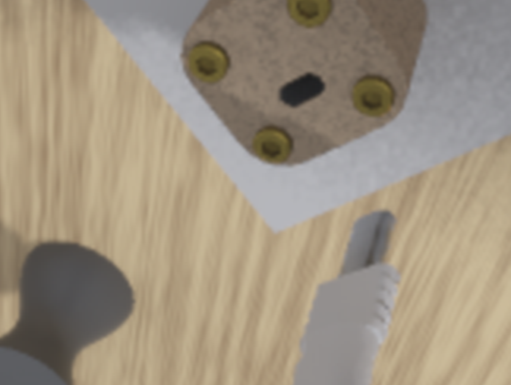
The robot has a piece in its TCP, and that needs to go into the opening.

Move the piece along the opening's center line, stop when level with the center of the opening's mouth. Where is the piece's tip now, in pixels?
(379, 204)
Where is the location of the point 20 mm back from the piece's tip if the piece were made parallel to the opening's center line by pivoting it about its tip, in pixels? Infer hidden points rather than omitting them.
(349, 312)
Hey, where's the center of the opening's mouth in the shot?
(301, 90)
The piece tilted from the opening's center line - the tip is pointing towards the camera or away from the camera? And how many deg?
0.0 degrees
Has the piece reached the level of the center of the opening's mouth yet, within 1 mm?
No
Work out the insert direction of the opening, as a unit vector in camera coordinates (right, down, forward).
[0.24, -0.63, 0.74]
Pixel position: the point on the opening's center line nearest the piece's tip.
(294, 105)
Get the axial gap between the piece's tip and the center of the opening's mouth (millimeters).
4.3
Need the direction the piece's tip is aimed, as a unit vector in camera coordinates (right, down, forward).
[0.24, -0.63, 0.74]
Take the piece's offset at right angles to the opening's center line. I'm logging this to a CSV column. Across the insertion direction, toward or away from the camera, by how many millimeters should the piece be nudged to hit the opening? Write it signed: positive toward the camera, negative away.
15.2
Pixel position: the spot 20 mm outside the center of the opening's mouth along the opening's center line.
(266, 170)
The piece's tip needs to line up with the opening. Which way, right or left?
Left
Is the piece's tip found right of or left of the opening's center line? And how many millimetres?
16.6 mm right
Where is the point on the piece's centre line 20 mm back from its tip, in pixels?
(349, 312)
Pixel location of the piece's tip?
(374, 221)
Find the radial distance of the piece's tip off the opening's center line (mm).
22.5
